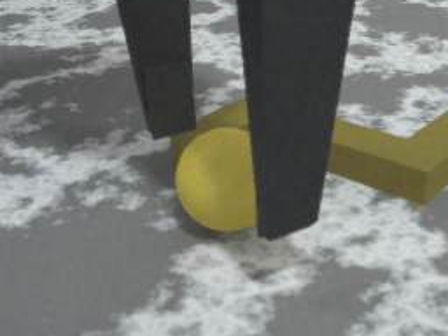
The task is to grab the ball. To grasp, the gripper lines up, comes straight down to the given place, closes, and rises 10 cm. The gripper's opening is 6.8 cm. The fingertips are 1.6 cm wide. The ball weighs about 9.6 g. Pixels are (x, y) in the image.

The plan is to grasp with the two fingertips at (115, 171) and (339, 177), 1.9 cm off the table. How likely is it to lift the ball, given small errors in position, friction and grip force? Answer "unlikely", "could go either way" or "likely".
could go either way
